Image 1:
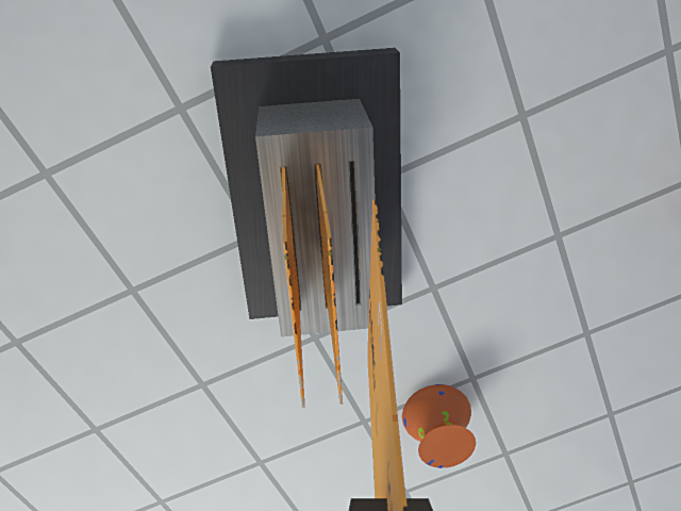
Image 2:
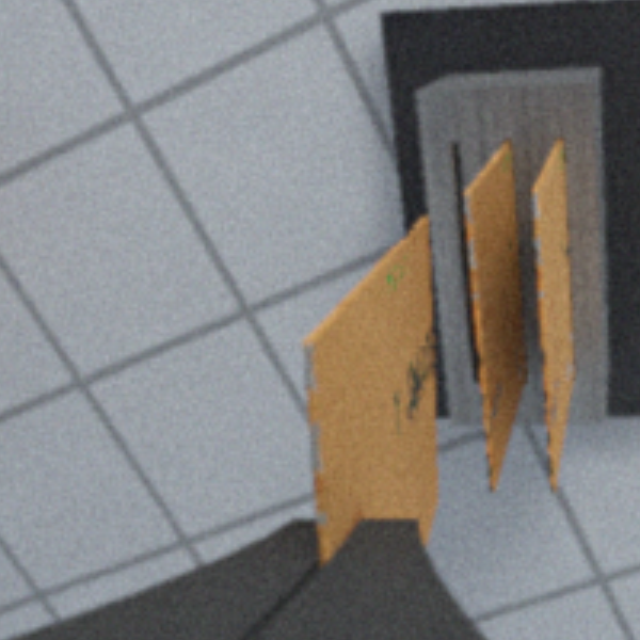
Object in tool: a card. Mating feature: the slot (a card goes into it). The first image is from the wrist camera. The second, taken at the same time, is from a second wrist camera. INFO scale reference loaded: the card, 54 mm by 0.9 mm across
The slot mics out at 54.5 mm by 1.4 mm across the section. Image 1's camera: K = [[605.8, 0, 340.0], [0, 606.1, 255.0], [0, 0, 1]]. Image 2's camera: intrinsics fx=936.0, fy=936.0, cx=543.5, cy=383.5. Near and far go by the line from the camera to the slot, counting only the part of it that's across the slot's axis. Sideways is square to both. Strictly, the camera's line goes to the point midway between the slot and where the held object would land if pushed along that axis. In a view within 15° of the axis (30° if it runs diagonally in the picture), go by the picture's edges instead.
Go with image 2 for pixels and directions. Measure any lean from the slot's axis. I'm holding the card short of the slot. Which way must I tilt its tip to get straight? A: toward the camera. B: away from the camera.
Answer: A

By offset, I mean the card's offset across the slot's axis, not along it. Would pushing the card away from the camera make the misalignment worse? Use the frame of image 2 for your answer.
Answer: Yes

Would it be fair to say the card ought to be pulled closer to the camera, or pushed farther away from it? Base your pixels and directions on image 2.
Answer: pulled

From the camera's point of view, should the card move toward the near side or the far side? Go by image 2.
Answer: Toward the near side.

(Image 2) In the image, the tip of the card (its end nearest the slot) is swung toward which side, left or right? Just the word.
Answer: left

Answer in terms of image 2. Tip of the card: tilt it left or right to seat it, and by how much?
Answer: Right by 2°

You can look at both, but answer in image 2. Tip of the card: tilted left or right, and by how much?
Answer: Left by 2°

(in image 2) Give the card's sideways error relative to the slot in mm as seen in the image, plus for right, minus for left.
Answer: +3 mm

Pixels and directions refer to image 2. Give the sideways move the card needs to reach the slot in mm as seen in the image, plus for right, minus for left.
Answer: -3 mm

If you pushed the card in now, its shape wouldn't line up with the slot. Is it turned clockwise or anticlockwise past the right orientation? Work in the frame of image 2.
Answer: It's turned clockwise past it.

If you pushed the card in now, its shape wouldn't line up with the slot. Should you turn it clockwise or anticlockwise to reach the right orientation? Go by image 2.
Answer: Turn it anticlockwise.

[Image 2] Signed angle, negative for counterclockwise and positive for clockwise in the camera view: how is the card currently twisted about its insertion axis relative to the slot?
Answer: 3°
